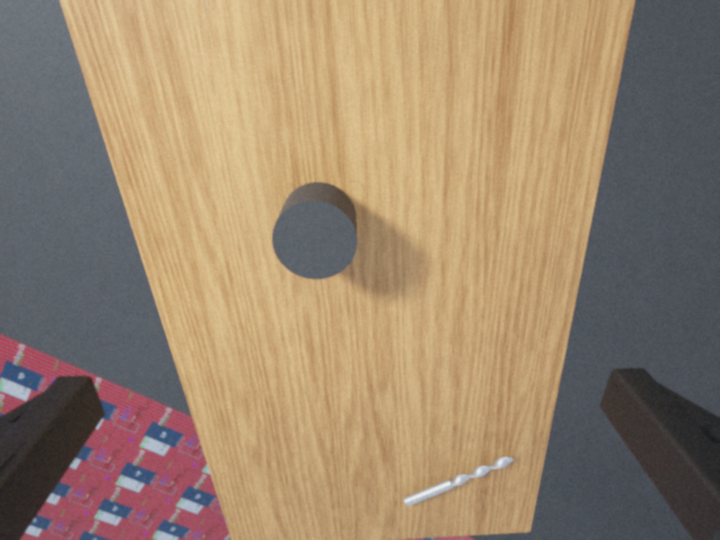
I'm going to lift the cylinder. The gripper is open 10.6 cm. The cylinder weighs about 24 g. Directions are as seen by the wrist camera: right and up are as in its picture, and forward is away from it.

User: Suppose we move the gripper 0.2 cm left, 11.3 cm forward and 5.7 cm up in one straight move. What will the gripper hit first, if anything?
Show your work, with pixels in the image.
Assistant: Path of the gripper's tip: (354, 391) to (352, 202)
Height above the table: 12.0 cm to -0.7 cm
After 12.1 cm, a finger hits the table at (478, 216).
Answer: The table
